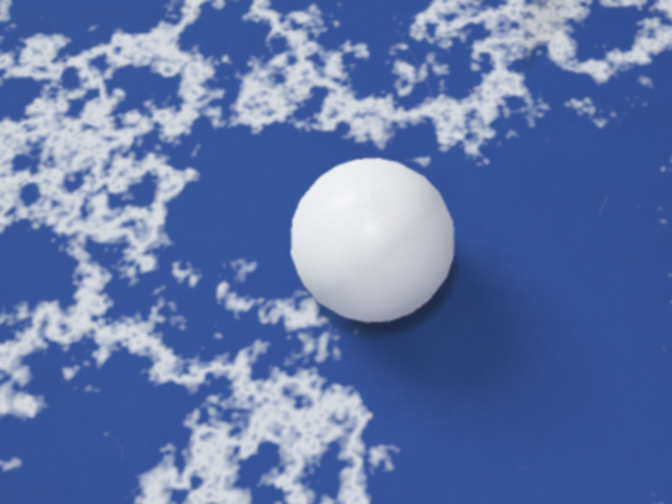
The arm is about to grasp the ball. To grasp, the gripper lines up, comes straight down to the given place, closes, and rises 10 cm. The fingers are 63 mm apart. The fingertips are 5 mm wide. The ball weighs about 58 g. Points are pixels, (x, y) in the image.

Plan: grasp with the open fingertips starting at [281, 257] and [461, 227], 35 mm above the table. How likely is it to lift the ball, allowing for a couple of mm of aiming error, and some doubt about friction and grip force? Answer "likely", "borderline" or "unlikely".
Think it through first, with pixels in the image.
Way in: clear.
The fingers overlap it by 22 mm from their tips.
Width at the pads: 54 mm
Once gripped, the pads press on it about 15° from head-on.
Weight: about 58 g
Center of mass: [373, 240], 5 mm horizontally from the middle of where it's gripped
The pads can hold that.
Answer: likely
